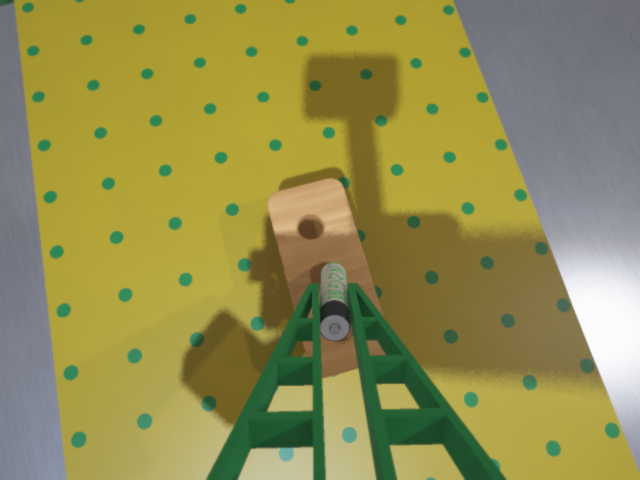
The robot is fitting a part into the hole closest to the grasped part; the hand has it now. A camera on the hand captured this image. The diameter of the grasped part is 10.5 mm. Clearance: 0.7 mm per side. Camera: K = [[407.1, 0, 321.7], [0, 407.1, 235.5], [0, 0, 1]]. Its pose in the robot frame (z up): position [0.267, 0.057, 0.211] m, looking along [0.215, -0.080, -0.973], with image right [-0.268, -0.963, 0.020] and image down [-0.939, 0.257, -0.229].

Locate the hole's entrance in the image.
(324, 275)
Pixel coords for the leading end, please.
(333, 273)
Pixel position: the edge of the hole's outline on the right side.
(337, 275)
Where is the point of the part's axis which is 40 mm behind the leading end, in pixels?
(334, 321)
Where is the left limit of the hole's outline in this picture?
(310, 275)
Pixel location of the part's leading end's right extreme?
(345, 273)
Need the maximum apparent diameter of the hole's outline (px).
27 px
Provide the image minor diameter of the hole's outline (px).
27 px
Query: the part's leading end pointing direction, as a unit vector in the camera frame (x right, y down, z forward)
[0.02, -0.32, 0.95]
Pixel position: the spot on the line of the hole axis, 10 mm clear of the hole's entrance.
(324, 272)
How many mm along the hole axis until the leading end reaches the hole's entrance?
Hard to tell from nearly end-on: about 0 to 17 mm. A look from the side would settle it.
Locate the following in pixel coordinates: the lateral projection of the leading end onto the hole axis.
(324, 274)
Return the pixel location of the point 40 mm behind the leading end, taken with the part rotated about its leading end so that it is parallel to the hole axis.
(339, 256)
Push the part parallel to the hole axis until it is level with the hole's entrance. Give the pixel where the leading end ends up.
(333, 274)
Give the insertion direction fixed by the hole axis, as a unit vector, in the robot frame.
[0.00, 0.00, -1.00]
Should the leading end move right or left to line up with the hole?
left
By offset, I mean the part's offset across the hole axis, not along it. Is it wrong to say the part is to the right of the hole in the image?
No
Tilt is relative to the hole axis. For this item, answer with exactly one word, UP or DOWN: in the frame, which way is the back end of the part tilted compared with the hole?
DOWN
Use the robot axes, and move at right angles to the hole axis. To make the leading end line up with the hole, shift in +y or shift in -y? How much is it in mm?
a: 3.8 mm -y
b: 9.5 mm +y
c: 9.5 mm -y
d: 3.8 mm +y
d
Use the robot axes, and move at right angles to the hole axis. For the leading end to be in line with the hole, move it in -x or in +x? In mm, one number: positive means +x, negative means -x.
0.5
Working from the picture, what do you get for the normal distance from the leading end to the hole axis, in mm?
3.8 mm
